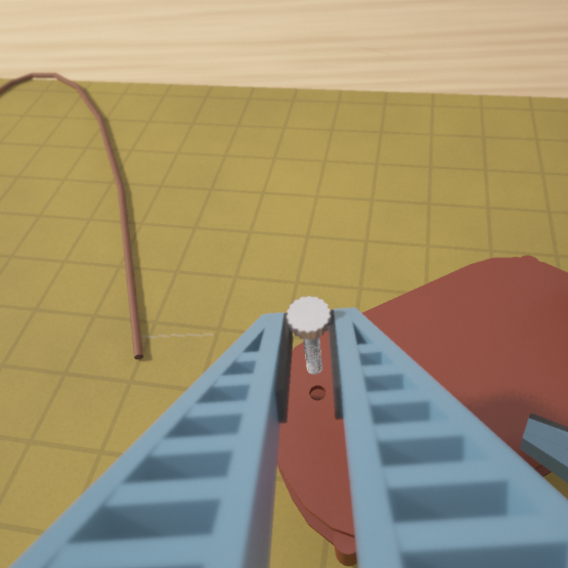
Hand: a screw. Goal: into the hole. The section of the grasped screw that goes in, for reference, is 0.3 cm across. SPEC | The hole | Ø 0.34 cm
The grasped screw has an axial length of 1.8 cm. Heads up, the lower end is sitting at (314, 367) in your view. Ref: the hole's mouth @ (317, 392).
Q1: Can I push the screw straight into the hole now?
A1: Yes. It's lined up and straight, so push it straight in.
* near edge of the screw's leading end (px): (315, 374)
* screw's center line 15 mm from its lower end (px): (309, 322)
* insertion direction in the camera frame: [0.06, 0.66, 0.75]
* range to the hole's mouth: 11.4 cm
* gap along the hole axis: 10.1 mm
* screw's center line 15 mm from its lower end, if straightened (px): (309, 323)
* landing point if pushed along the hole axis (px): (317, 392)
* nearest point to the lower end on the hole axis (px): (314, 367)
